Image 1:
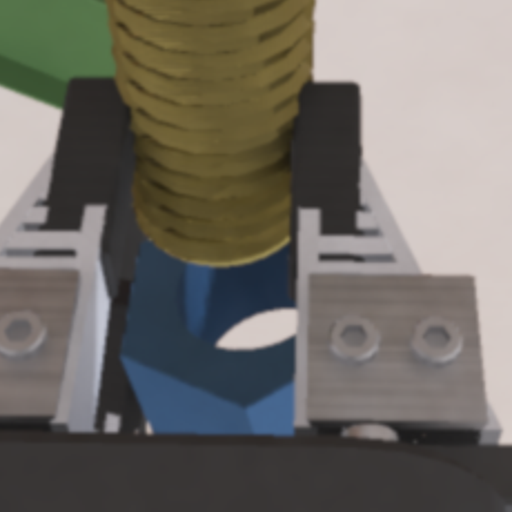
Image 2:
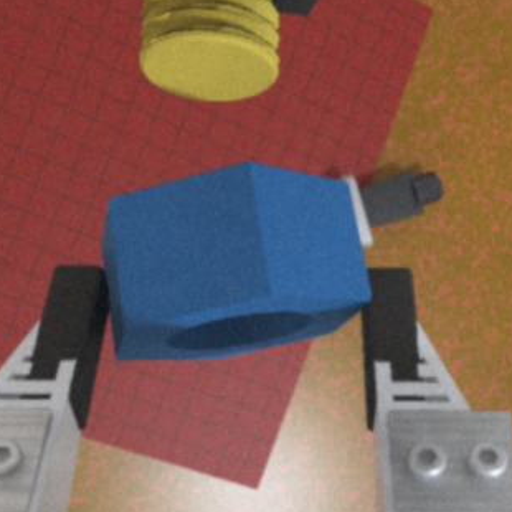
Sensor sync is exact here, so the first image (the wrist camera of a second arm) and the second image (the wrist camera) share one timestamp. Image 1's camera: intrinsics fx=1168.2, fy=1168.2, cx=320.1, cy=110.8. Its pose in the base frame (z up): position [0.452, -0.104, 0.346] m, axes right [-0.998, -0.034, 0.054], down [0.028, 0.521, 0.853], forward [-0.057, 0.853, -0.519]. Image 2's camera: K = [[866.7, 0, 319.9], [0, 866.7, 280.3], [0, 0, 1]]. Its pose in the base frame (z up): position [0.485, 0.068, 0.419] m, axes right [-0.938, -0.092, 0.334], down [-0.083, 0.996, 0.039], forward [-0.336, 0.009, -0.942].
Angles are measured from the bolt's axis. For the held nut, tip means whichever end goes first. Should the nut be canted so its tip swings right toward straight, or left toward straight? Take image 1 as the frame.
Right
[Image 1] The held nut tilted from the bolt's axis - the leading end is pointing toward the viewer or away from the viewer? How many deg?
away, 5°
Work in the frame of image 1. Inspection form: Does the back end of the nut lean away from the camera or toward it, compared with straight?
The back end leans 5° toward the camera.
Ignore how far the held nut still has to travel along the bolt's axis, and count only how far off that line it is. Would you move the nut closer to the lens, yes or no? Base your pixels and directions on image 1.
Yes
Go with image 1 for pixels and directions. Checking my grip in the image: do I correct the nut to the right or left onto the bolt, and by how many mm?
Left, 3.8 mm
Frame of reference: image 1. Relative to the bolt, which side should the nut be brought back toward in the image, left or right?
Left
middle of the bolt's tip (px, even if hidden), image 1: (223, 201)
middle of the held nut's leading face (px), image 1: (254, 284)
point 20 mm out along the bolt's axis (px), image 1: (228, 293)
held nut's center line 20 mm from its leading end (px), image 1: (277, 366)
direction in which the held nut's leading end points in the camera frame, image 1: [-0.15, -0.76, -0.64]
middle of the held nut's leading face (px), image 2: (221, 214)
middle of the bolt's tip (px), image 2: (209, 73)
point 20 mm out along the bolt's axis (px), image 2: (205, 185)
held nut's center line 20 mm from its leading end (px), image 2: (240, 329)
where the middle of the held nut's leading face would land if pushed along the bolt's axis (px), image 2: (225, 86)
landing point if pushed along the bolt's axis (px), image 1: (250, 178)
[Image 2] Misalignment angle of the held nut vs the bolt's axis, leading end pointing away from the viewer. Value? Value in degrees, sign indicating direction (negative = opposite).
+2
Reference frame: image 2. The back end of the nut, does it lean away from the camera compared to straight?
No
